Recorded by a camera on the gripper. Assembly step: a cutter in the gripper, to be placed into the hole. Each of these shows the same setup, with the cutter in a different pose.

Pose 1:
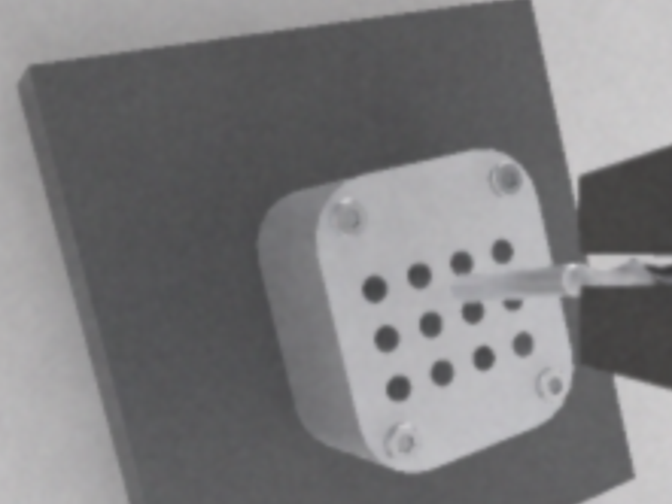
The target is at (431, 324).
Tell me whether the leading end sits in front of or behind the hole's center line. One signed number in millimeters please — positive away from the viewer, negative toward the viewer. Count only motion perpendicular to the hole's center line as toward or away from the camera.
-0.4
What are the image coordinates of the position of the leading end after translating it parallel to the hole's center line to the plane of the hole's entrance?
(429, 288)
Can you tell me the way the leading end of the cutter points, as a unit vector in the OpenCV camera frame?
[-0.49, 0.07, 0.87]

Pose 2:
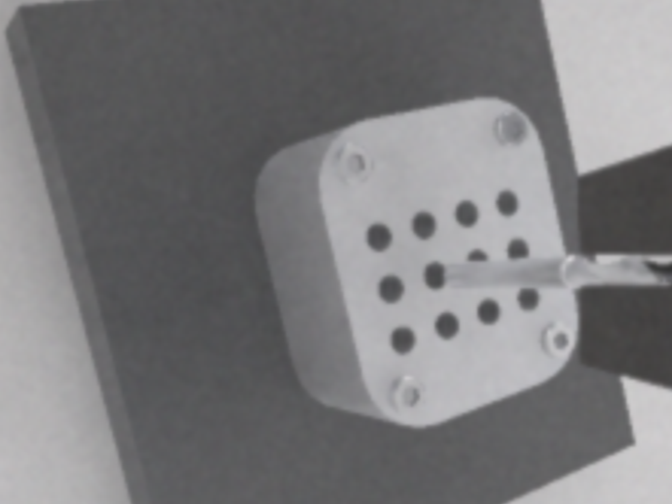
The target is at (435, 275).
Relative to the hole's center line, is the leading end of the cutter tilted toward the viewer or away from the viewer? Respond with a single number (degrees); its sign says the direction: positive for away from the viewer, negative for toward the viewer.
0
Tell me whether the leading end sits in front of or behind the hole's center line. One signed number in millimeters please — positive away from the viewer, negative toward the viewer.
0.0
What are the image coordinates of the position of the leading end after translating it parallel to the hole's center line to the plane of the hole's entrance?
(435, 275)
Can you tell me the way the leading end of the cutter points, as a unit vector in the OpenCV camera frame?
[-0.51, 0.03, 0.86]

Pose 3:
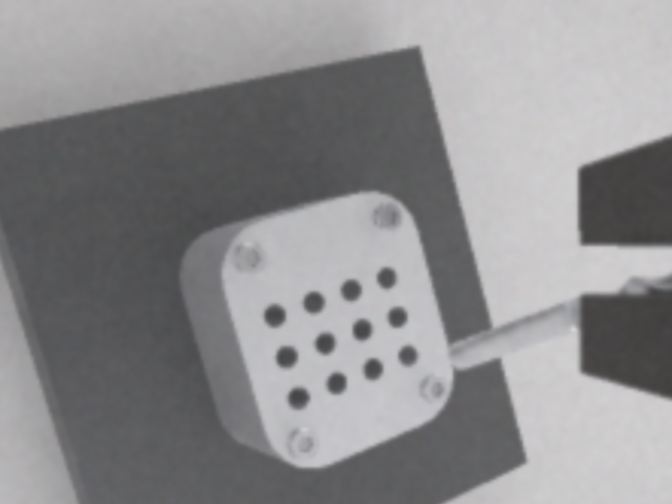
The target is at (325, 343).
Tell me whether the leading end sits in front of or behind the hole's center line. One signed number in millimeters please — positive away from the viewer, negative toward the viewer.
1.0
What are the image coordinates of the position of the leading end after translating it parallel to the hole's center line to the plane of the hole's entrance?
(331, 341)
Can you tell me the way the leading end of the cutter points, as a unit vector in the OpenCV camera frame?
[-0.50, 0.26, 0.82]

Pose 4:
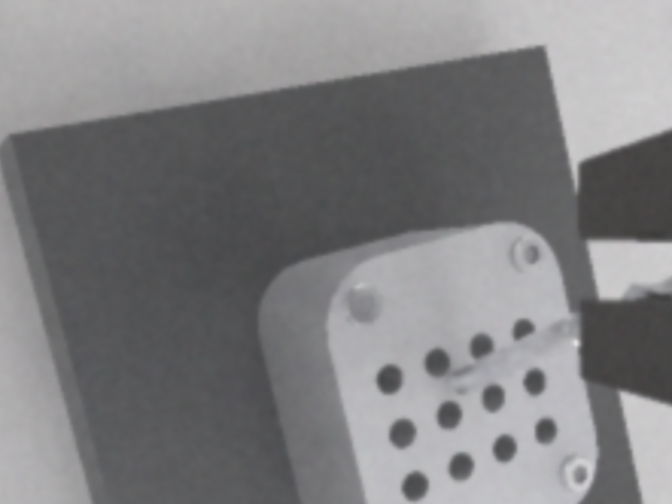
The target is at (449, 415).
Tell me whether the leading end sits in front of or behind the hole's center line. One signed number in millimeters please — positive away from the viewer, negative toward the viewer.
0.6
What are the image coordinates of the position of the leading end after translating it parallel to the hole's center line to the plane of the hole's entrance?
(459, 382)
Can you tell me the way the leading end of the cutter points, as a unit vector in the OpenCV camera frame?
[-0.49, 0.34, 0.80]

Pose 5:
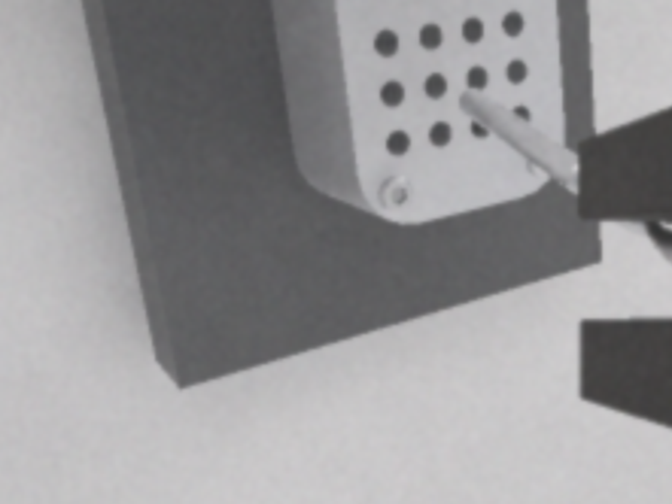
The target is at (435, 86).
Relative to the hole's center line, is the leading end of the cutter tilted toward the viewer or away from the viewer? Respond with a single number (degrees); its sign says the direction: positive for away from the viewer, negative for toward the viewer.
-1
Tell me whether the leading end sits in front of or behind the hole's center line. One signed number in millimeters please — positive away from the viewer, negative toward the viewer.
-4.4
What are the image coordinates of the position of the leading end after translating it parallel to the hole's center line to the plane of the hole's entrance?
(409, 90)
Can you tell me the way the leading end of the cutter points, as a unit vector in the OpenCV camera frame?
[-0.47, -0.46, 0.76]

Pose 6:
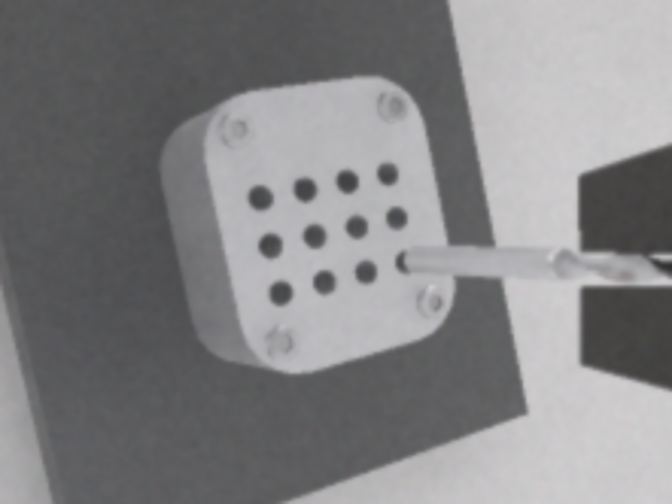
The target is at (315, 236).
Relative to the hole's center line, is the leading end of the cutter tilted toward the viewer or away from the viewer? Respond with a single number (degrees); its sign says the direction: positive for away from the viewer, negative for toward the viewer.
-10
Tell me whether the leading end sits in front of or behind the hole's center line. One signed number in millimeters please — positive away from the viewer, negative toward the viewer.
2.6
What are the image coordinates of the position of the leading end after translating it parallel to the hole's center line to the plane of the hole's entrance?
(332, 264)
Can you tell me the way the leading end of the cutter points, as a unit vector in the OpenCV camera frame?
[-0.65, -0.02, 0.76]

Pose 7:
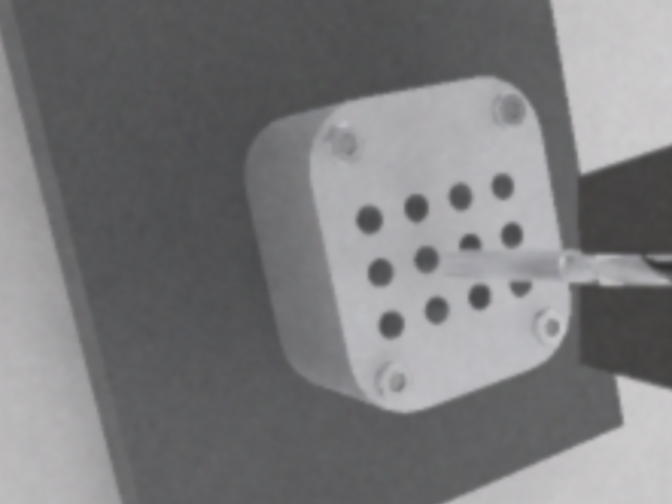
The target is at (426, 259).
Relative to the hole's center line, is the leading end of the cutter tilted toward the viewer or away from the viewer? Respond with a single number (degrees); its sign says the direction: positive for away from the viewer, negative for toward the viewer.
-1
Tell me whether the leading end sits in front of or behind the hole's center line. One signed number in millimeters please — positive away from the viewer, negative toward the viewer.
1.7
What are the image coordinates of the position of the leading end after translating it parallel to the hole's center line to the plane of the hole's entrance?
(437, 263)
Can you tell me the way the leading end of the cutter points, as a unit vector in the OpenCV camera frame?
[-0.53, 0.00, 0.85]

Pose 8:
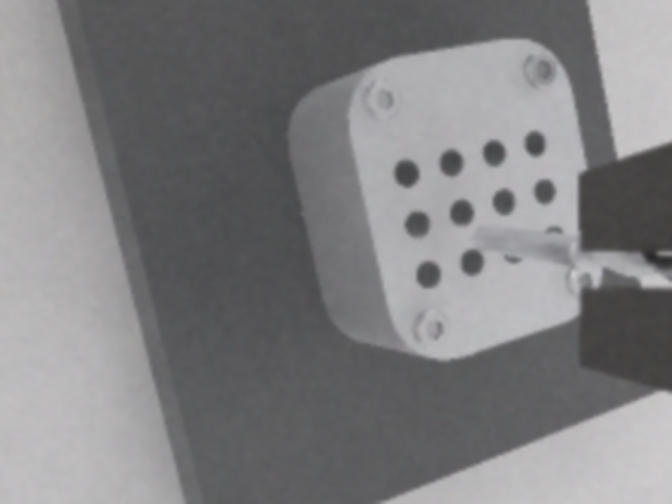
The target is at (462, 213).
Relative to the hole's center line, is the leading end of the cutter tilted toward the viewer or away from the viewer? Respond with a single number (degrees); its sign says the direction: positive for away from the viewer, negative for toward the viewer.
4
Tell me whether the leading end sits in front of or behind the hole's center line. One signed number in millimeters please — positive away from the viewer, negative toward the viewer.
0.0
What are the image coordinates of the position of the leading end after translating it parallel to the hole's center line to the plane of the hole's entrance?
(463, 238)
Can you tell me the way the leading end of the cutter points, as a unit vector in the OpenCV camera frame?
[-0.41, -0.08, 0.91]
